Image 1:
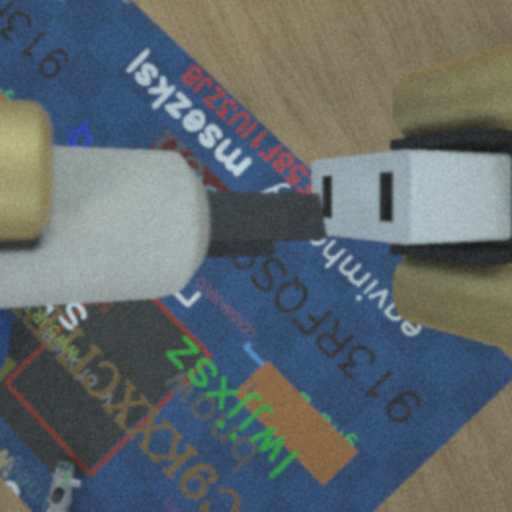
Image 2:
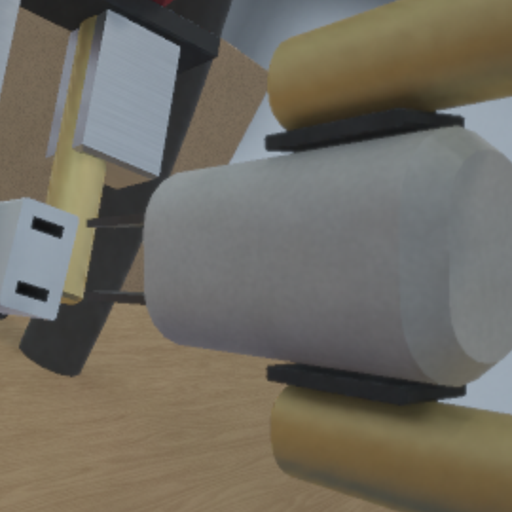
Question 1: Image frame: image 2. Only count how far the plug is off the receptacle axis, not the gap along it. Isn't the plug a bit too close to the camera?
No
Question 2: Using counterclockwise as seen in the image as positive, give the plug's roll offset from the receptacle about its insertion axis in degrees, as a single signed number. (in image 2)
16.3
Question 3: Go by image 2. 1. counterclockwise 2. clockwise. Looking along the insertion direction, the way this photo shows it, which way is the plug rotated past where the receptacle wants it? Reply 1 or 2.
1
